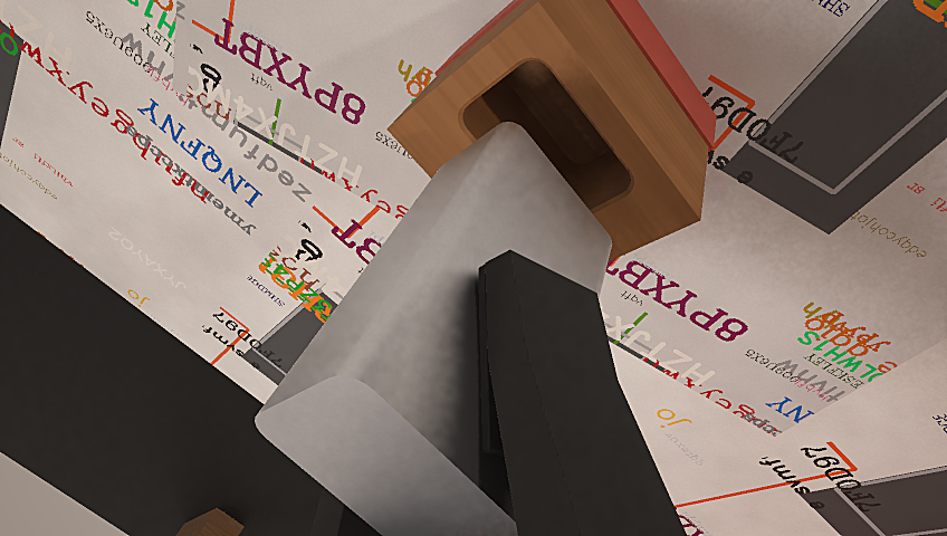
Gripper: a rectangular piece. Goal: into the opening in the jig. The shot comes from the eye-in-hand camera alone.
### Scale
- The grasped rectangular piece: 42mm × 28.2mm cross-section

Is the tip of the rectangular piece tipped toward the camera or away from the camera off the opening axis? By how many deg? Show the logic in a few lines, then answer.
If it were straight, the rectangular piece would be seen about 38° from end-on
It's seen about 35° from end-on
Its back end leans 38 - 35 = 3° toward the camera, so its tip points away from the camera
=> 3 deg away

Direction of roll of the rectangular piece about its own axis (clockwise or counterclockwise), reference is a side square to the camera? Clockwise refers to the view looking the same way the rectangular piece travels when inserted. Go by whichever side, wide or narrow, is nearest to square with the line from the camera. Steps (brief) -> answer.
Across its tip, its midline runs from (469, 145) to (573, 269)
Square to the camera, that would run from (447, 174) to (600, 246)
So it's rolled about 29° clockwise
=> Clockwise

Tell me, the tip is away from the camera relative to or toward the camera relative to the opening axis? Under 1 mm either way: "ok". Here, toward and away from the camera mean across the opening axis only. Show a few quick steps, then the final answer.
Tip at (523, 210), opening at (544, 151)
Gap along the axis ≈ 17.9 mm
Pushed straight in, it lands at (541, 173)
Its miss has a component of 21.8 px away from the camera
Scale that way ≈ 3.22 px/mm
Offset = 21.8 / 3.22 = 6.8 mm
=> Away

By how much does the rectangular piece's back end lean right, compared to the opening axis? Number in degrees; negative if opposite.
0

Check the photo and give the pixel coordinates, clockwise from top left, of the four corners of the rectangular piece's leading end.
(430, 174), (512, 114), (619, 247), (532, 289)

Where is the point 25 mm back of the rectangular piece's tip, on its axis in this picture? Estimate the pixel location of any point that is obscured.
(495, 270)
